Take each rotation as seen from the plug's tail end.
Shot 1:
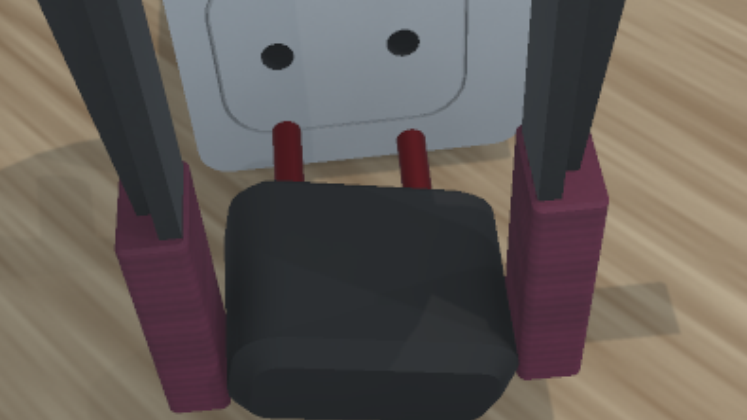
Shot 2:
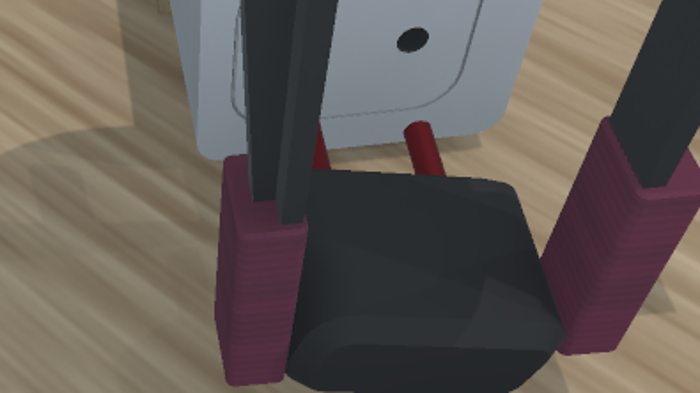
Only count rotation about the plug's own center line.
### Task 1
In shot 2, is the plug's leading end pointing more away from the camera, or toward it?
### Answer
Away
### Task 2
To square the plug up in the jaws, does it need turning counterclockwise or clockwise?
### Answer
Counterclockwise
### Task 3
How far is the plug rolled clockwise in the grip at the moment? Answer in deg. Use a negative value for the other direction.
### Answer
14
